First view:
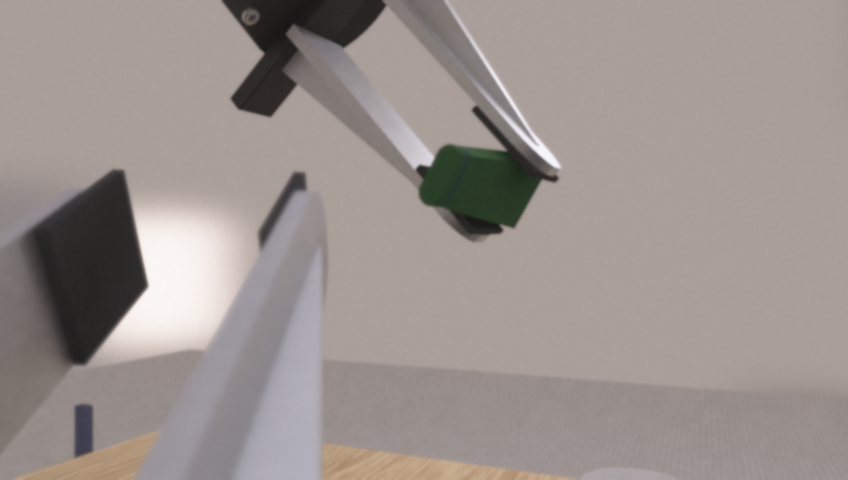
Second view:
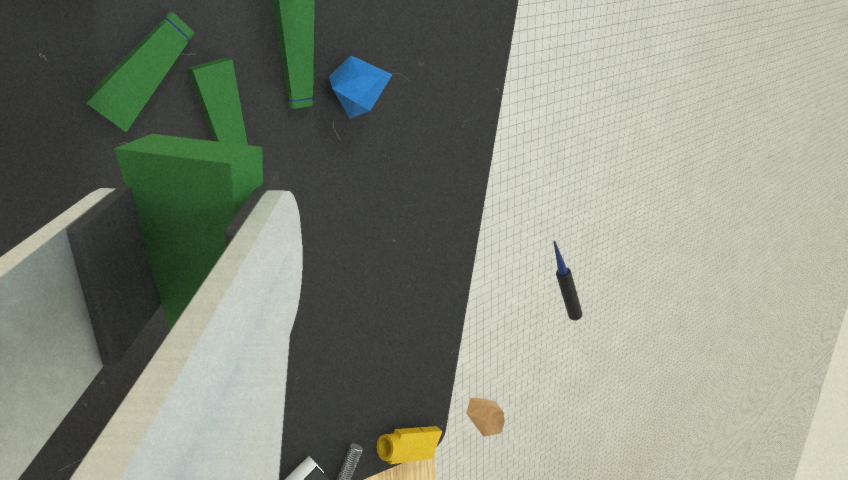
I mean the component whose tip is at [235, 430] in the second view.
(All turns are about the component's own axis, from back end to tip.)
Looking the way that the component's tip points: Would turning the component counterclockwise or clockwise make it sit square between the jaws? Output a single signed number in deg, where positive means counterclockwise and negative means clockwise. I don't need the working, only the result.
18
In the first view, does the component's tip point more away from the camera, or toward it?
toward
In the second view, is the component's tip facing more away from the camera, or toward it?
away
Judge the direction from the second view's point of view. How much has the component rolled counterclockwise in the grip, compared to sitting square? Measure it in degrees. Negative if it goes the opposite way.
-18
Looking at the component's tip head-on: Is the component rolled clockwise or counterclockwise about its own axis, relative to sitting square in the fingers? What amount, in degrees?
counterclockwise, 18°
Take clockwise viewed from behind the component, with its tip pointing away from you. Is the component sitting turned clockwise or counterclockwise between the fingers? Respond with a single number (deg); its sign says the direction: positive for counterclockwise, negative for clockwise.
-18
